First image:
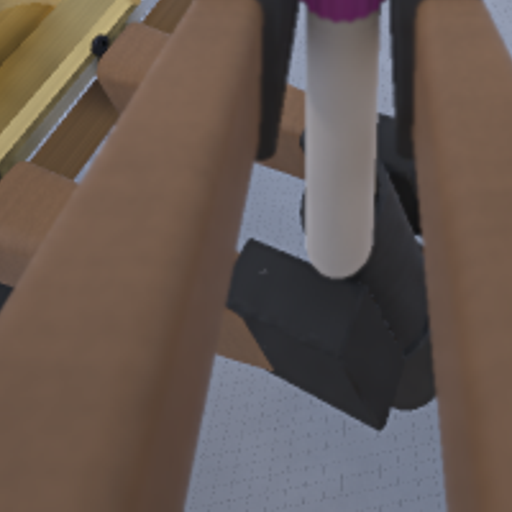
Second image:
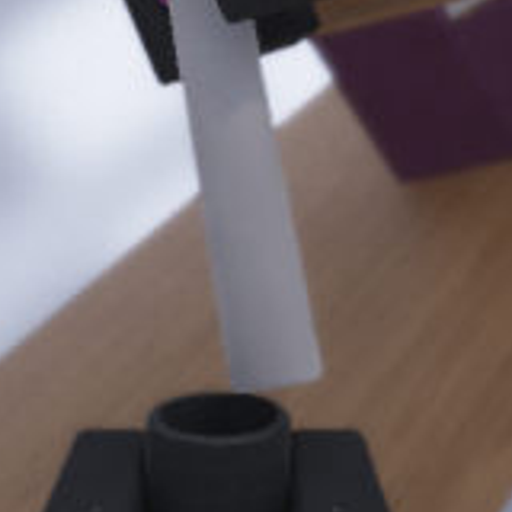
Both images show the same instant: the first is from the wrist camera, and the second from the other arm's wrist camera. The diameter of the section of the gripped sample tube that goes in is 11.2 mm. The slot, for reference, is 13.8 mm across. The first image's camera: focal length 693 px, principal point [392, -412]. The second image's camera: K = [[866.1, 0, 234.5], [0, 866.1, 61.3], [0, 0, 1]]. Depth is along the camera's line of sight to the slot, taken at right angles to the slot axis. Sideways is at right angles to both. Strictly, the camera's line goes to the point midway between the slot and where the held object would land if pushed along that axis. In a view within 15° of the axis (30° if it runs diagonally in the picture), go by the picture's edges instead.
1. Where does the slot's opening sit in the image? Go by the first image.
[343, 194]

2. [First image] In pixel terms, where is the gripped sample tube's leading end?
[339, 241]

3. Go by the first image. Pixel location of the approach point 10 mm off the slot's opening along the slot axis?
[325, 156]

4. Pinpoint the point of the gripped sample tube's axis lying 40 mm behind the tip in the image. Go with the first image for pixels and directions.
[342, 52]

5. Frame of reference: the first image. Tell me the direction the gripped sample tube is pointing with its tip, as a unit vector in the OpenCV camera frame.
[-0.03, 0.97, 0.26]

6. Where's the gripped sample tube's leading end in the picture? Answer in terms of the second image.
[278, 386]

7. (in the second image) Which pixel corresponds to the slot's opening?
[218, 413]

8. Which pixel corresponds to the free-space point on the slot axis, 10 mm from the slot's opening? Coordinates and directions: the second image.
[218, 326]

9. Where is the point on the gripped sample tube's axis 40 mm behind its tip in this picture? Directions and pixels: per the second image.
[222, 76]

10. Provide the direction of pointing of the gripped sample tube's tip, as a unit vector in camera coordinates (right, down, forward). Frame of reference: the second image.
[0.17, 0.93, -0.33]

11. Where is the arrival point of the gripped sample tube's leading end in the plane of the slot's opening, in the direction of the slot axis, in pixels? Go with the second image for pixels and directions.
[278, 401]

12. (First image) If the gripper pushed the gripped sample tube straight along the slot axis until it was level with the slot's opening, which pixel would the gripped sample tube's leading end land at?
[342, 248]

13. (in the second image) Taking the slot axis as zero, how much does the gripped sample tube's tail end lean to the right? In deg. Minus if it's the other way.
-10

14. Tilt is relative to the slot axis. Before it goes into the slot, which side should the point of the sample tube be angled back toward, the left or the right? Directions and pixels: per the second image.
It should be angled back toward the left.

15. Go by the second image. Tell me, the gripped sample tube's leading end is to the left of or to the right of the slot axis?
right

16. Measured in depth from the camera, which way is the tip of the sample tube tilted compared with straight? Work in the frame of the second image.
Toward the camera

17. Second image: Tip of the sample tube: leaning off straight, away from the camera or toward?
Toward

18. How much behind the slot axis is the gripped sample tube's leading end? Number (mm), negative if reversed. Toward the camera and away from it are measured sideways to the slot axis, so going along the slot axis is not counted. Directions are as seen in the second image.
4.2

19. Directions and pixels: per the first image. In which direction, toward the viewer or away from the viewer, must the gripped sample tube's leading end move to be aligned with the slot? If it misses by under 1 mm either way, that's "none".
away

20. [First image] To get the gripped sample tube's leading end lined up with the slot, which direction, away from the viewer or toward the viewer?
away
